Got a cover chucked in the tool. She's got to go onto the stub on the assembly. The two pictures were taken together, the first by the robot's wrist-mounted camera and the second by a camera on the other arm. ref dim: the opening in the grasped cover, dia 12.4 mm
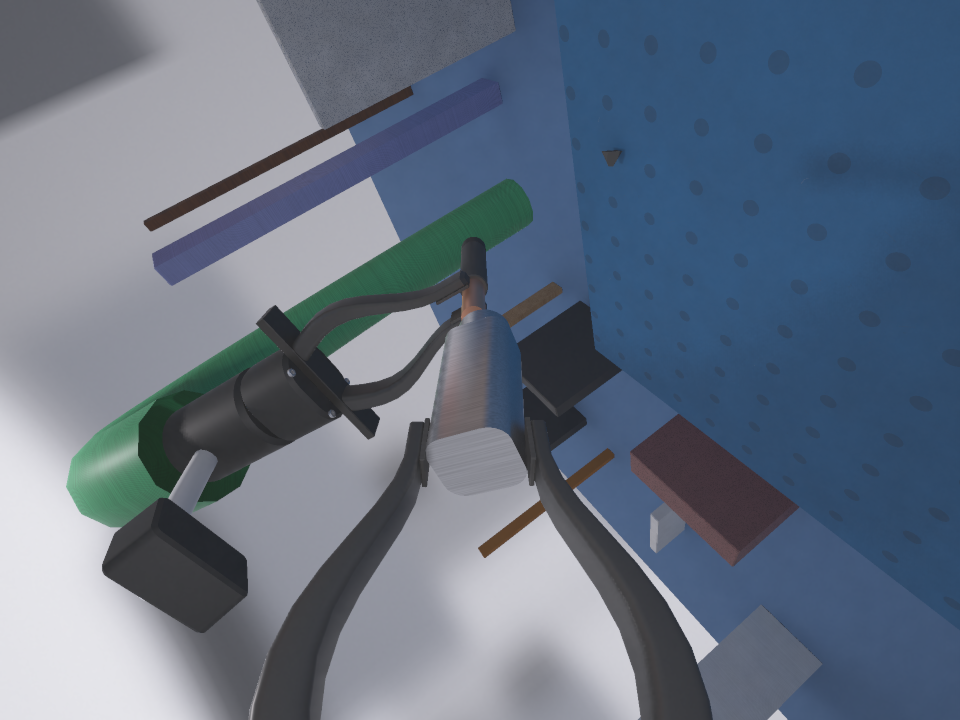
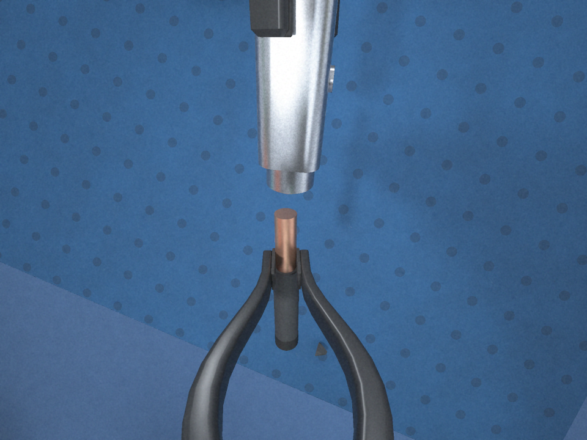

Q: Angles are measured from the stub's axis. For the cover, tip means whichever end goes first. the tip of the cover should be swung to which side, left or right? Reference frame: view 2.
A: right
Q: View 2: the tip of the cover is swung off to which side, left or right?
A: left
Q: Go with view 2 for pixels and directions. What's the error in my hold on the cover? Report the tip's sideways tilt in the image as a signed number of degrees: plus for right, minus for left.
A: -2.1°
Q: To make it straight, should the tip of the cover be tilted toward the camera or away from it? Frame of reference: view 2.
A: The tip should be tilted 4.7° toward the camera.
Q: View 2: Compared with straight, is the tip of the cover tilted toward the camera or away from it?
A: The tip is tilted 4.7° away from the camera.
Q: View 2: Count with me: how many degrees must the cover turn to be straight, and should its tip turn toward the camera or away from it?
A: 4.7 degrees, toward the camera.
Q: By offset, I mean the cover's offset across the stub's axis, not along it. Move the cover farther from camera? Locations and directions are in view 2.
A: No
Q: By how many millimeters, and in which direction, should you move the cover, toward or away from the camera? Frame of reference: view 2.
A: 4.4 mm toward the camera
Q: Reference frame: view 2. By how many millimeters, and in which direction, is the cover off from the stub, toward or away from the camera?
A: 4.4 mm away from the camera
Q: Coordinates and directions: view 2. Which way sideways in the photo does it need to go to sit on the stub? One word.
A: left
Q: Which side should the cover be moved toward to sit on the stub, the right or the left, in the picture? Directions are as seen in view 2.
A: left
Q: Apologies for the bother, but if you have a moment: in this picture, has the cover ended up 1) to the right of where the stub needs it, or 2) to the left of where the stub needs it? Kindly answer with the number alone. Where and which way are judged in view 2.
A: 1
